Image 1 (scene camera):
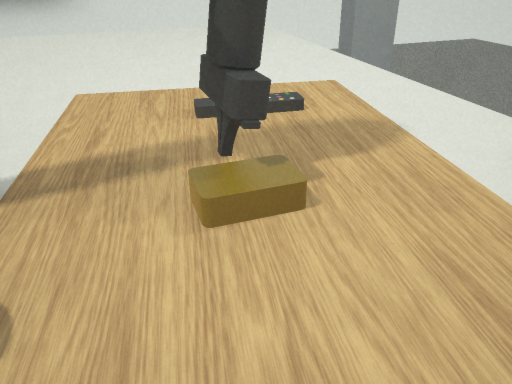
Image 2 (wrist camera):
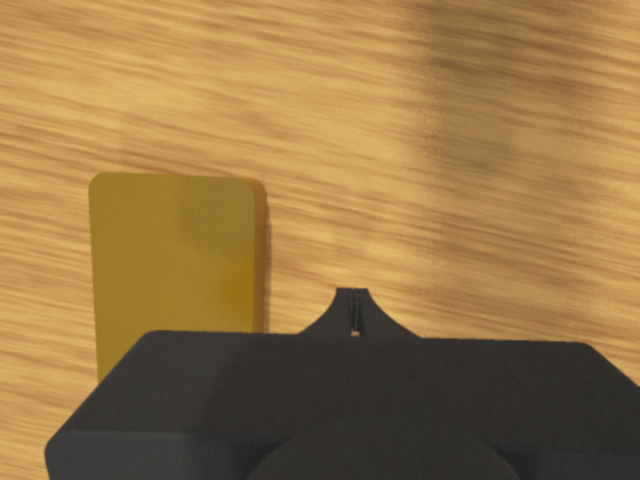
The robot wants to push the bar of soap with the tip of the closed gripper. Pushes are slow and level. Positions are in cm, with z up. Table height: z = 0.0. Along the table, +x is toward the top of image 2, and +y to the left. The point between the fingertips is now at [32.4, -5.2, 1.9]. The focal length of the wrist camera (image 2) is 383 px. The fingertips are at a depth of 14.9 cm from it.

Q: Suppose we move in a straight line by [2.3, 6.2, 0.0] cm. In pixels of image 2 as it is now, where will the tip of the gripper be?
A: [189, 240]

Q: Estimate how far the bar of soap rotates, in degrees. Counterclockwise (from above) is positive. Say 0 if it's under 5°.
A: 27

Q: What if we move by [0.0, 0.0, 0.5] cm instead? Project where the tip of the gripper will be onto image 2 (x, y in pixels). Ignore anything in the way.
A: [352, 304]

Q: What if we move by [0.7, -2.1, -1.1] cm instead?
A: [399, 275]
